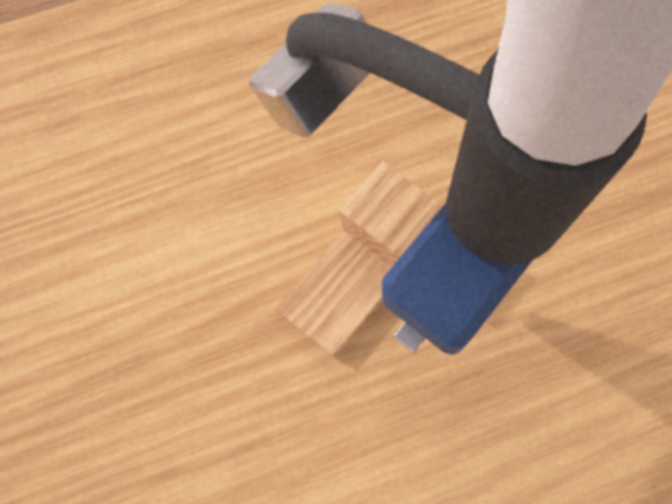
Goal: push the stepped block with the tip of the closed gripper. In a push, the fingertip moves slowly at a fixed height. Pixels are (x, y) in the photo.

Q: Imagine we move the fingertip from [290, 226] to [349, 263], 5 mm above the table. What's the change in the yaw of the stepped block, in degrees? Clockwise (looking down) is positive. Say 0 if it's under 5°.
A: -21
